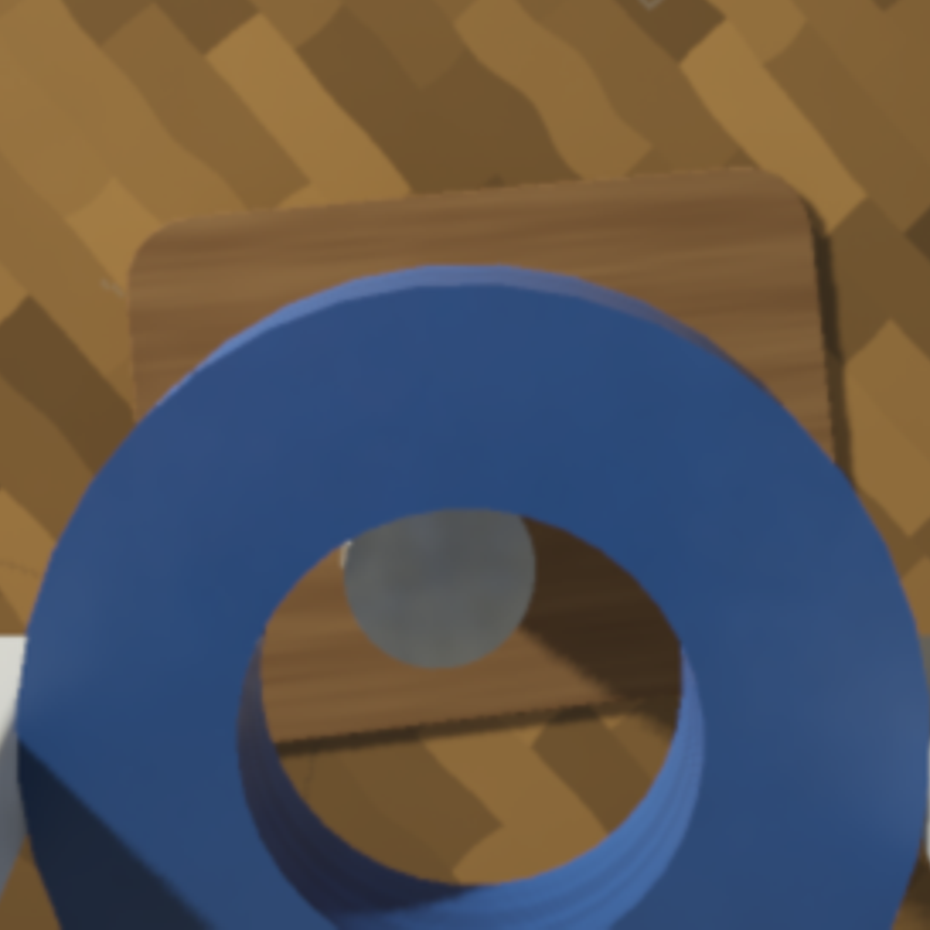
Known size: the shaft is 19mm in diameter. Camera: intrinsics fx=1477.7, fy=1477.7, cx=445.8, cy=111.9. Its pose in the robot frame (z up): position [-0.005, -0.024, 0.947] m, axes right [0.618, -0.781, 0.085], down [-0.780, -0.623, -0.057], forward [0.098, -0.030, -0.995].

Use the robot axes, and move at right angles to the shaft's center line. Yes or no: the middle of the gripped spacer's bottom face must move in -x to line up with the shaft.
Yes

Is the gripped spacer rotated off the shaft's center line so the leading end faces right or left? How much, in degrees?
Right, 7°

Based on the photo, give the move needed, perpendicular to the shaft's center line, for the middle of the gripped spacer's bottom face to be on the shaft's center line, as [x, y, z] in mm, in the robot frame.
[-1.4, -2.4, 0.0]

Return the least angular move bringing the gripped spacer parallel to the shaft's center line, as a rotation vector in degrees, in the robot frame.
[2, 8, 0]

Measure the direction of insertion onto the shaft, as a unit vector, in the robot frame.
[0.00, 0.00, -1.00]

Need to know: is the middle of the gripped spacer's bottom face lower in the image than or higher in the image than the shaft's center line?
Higher

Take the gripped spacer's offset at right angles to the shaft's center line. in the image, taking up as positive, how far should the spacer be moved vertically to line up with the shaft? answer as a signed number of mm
-2.6 mm

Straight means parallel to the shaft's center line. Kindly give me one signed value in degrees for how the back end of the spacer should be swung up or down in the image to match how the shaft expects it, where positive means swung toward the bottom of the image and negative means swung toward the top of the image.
-5°

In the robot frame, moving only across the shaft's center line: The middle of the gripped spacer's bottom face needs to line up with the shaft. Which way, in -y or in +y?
-y

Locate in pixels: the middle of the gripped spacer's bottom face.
(471, 676)

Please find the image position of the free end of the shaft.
(439, 570)

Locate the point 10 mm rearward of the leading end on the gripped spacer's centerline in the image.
(469, 739)

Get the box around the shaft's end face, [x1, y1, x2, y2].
[344, 473, 534, 668]

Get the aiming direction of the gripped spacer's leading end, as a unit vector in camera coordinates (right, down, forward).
[0.03, -0.03, 1.00]

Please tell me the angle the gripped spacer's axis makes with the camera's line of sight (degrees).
22°

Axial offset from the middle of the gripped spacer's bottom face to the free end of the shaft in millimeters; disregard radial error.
Can't tell exactly from nearly end-on: about 30 to 46 mm. A side view would settle it.

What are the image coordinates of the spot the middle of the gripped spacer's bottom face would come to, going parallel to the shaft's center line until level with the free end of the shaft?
(429, 544)

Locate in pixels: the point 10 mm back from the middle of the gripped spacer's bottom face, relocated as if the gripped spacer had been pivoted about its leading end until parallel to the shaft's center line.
(486, 726)

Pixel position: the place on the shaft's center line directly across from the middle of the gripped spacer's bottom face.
(485, 713)

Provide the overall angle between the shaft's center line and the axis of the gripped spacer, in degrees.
8°
